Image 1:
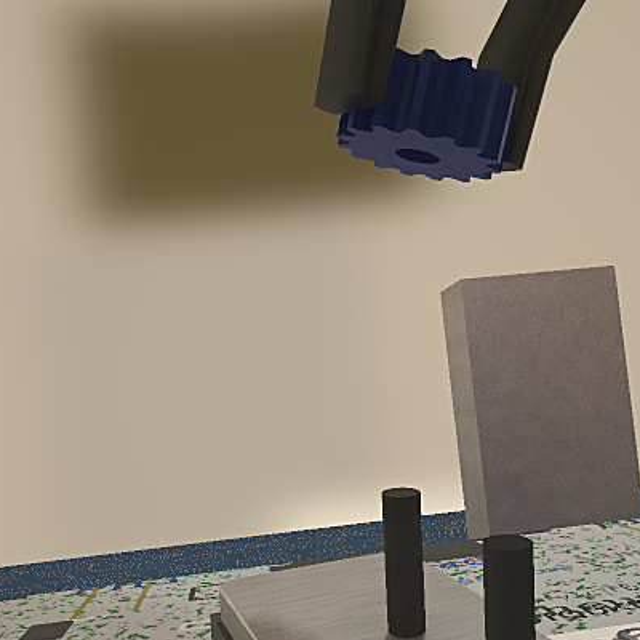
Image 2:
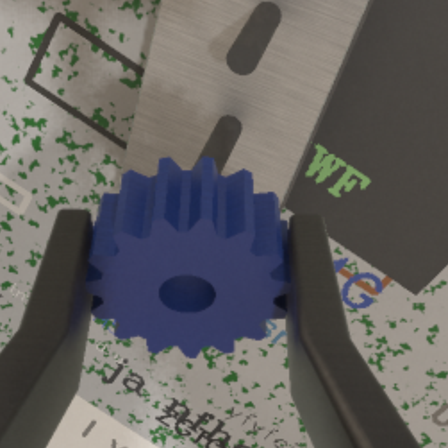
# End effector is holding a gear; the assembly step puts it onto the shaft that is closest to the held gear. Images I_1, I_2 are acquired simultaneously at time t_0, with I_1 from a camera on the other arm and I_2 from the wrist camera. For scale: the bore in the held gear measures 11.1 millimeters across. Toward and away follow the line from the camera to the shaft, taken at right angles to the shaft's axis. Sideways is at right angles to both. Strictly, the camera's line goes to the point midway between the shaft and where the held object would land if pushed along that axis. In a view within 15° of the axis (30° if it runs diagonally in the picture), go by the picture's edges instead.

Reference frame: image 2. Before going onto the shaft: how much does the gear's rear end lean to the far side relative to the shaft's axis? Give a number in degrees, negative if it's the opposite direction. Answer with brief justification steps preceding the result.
Leading end at (190,231)
10 mm back along its center line: (188,266)
If it were straight, that would be at (176,261)
The difference has a component of 0.1 px to the far side
At about 3.66 px/mm, that's 0.1 / 3.66 = 0.0 mm
Its rear end leans asin(0.0 / 10) = 0° that way
Answer: 0
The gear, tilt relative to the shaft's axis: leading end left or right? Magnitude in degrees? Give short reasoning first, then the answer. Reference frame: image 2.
Leading end at (190,231)
10 mm back along its center line: (188,266)
If it were straight, that would be at (176,261)
The difference has a component of 13.7 px right
At about 5.01 px/mm, that's 13.7 / 5.01 = 2.7 mm
Its rear end leans asin(2.7 / 10) = 16° that way, so its leading end points left
Answer: 16 deg left
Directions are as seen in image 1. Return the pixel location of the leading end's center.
(417,156)
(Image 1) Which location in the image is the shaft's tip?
(400,492)
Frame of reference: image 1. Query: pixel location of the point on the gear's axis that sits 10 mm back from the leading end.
(426,115)
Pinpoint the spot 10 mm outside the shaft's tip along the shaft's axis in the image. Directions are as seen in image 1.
(399,452)
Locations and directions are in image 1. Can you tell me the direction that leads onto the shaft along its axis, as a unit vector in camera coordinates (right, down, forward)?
[0.05, 0.99, 0.10]
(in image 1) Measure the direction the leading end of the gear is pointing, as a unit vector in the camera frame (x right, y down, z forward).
[-0.22, 0.98, 0.05]
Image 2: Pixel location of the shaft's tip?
(241,60)
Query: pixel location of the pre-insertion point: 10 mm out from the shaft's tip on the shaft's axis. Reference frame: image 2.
(233,74)
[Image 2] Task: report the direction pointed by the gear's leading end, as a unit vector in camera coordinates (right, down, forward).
[0.04, -0.69, 0.72]
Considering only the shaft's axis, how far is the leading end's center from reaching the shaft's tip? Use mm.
81.3 mm
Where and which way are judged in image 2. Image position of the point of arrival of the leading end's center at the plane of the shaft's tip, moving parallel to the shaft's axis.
(271,67)
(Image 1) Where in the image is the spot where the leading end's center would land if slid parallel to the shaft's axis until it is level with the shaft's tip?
(430,486)
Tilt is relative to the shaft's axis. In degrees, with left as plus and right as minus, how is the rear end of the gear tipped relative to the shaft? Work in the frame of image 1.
-15°
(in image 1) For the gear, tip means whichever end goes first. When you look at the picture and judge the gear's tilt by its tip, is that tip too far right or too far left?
The tip is too far left.
